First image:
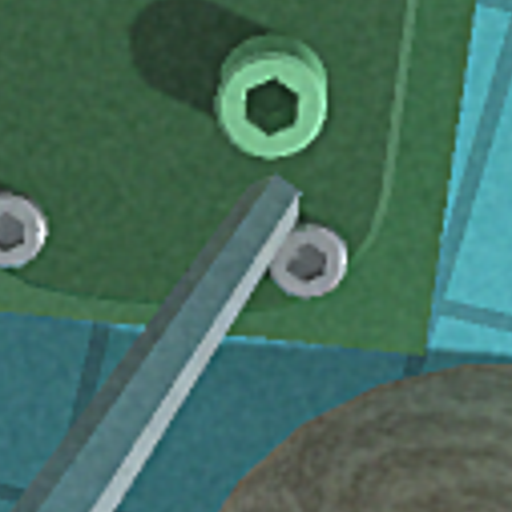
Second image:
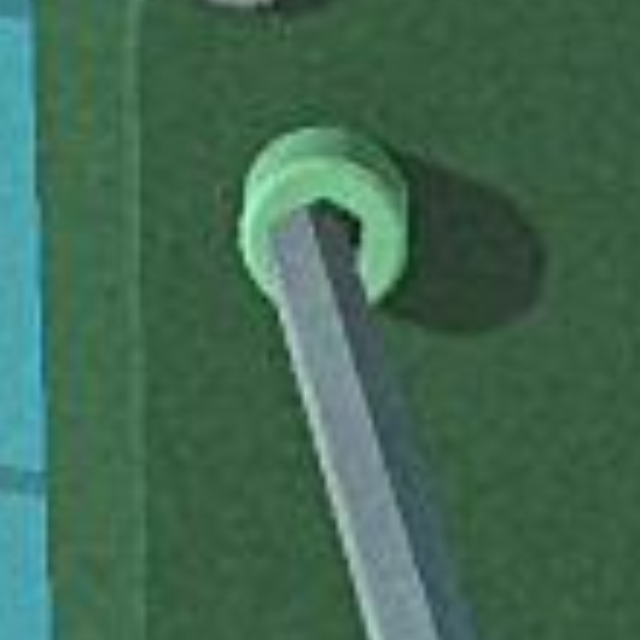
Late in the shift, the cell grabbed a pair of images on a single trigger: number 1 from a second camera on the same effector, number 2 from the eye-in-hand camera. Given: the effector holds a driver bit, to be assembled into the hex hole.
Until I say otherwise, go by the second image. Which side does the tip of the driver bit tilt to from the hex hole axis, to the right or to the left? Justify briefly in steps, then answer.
Tip at (304, 243)
30 mm back along its center line: (408, 591)
If it were straight, that would be at (293, 527)
The difference has a component of 117.8 px to the right
At about 26.93 px/mm, that's 117.8 / 26.93 = 4.4 mm
Its rear end leans asin(4.4 / 30) = 8° that way, so its tip points to the left
So: left
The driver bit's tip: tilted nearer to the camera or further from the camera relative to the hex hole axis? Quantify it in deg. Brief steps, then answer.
If it were straight, the driver bit would be seen about 20° from end-on
It's seen about 26° from end-on
Its rear end leans 26 - 20 = 6° further from the camera, so its tip points nearer to the camera
So: 6 deg nearer
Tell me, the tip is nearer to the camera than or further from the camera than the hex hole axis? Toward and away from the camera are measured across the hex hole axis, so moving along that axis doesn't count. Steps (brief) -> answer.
The second image: tip at (304, 243), hex hole at (325, 242)
The first image: tip at (273, 201), hex hole at (270, 107)
Let g be the gap along the axis, d the offset away from the second image's camera, and s the offset to the right in the second image
s ≈ -0.9 mm
In the second image it looks 0.1 mm out along the axis: 0.34 g + 0.94 d + 0.01 s = 0.1
In the first image it looks 6.3 mm out along the axis: 0.3 g - 0.95 d - 0.05 s = 6.3
Solving: g = 9.9 mm, d = -3.5 mm
So: nearer
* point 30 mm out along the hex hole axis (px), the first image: (258, 259)
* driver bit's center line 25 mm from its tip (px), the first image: (206, 300)
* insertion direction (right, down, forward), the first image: [0.10, -0.44, 0.89]
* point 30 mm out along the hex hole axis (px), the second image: (318, 507)
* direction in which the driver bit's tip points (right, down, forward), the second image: [-0.22, -0.62, 0.76]
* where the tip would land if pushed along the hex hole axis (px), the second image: (307, 168)
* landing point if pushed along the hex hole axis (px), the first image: (276, 155)
